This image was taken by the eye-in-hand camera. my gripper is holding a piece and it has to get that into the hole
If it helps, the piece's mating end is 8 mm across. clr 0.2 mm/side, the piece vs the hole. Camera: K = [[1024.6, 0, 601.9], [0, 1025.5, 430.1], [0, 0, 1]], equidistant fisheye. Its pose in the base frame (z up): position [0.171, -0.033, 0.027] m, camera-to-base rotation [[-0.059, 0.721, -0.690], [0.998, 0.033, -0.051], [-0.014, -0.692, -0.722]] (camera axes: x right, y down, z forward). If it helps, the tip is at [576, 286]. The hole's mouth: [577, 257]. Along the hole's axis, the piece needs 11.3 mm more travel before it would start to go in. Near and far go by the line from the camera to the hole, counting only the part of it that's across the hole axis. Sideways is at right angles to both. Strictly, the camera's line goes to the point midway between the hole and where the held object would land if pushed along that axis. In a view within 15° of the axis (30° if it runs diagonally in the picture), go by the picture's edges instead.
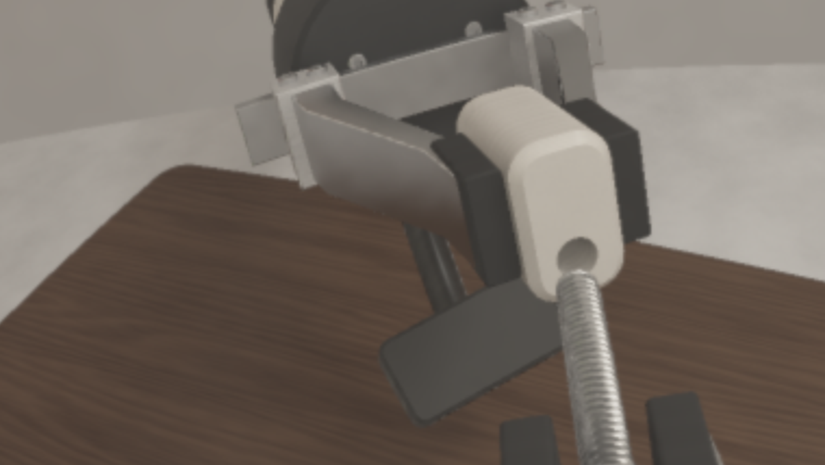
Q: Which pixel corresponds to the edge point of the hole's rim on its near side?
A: [564, 243]

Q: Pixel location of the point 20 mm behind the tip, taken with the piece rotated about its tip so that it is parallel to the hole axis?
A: [622, 337]

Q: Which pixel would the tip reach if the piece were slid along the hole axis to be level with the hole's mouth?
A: [554, 262]

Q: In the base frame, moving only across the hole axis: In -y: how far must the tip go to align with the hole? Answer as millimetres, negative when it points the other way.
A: -4.1

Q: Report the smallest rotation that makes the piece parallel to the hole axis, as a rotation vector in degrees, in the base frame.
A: [1, -9, 17]

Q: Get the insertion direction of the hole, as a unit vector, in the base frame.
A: [-0.88, -0.44, -0.18]

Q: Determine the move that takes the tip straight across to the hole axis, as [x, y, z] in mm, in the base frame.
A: [-2.0, 4.1, -0.4]

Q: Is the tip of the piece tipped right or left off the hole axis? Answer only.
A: Right

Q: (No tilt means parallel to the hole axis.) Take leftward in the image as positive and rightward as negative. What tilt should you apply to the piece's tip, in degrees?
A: 18.8°
